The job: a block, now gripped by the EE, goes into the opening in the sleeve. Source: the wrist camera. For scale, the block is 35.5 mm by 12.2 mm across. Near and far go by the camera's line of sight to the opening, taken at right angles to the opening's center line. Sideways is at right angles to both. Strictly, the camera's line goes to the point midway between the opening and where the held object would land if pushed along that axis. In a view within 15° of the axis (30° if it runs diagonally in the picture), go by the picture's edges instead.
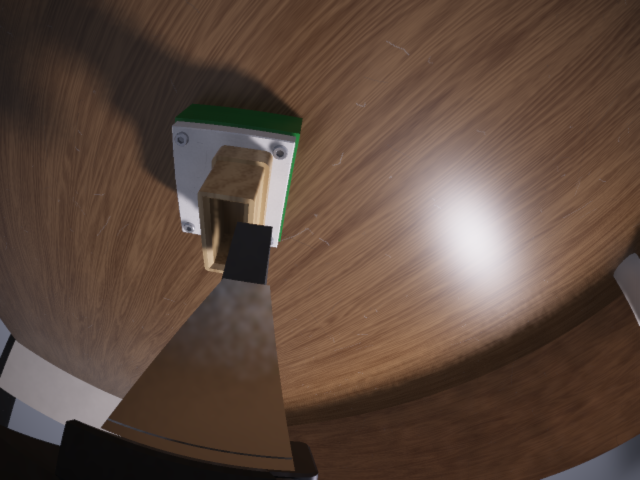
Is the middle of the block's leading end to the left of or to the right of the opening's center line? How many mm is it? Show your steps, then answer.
Leading end at x=253, y=257, opening at x=225, y=240
Gap along the axis ≈ 7.1 mm
Pushed straight in, it lands at x=256, y=244
Its miss has a component of 30.7 px to the right
Scale that way ≈ 2.49 px/mm
Offset = 30.7 / 2.49 = 12.3 mm
Answer: 12.3 mm right

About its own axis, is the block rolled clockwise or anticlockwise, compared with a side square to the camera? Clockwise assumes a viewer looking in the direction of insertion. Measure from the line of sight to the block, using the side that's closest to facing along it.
anticlockwise

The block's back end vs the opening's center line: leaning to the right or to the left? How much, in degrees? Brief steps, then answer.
Leading end at x=253, y=257
10 mm back along its center line: x=249, y=278
If it were straight, that would be at x=248, y=278
The difference has a component of 0.6 px to the right
At about 2.79 px/mm, that's 0.6 / 2.79 = 0.2 mm
Its back end leans asin(0.2 / 10) = 1° that way, so its leading end points to the left
Answer: 1° right

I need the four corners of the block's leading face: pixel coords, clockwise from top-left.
x=239, y=221, x=271, y=226, x=265, y=285, x=239, y=282

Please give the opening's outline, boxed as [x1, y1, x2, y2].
[207, 201, 243, 271]

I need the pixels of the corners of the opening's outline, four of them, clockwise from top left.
x=207, y=201, x=243, y=206, x=241, y=271, x=212, y=266

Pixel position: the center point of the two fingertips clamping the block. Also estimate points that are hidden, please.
x=246, y=321

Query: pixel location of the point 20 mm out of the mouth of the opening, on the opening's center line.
x=213, y=279

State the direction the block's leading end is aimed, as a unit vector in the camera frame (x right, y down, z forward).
[-0.02, -0.68, 0.73]
